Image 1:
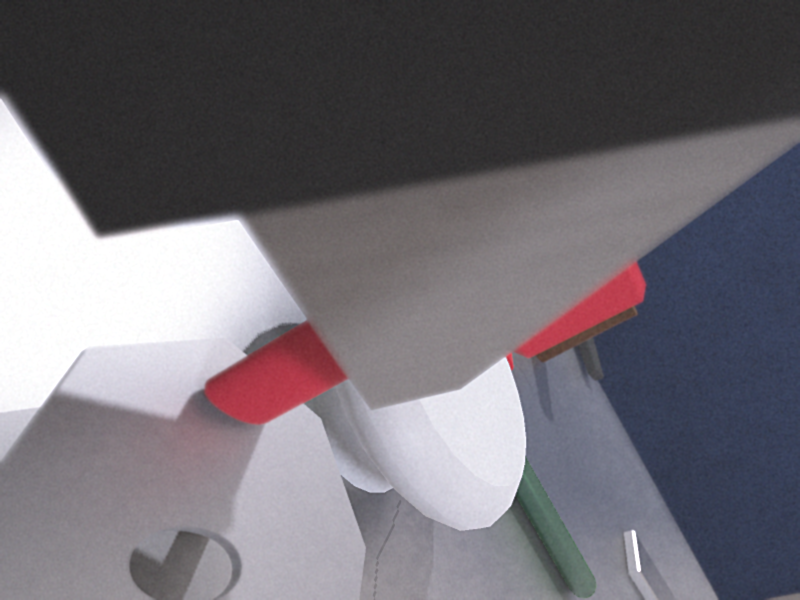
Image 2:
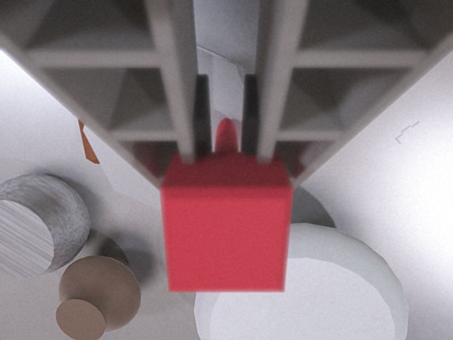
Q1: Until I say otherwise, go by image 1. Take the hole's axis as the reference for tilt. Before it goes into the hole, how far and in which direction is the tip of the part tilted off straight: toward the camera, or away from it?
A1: 7° toward the camera
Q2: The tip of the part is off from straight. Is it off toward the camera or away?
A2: toward
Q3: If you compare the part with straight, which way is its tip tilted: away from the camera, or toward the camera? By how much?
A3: Toward the camera, 7 degrees
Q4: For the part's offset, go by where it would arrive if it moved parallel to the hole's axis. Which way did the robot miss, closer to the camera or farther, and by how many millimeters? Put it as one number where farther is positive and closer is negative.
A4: +12.6 mm
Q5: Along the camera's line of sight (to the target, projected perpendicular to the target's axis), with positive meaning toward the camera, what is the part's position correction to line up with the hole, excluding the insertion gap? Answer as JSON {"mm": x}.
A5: {"mm": 12.6}
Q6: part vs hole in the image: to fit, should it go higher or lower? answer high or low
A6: low
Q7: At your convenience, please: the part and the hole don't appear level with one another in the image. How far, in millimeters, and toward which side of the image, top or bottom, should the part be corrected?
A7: Toward the bottom, 13.9 mm
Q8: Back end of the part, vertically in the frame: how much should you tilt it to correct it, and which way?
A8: 4°, down
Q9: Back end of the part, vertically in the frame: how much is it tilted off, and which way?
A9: 4°, up
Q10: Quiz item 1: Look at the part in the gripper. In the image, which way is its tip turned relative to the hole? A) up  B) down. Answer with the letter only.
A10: B
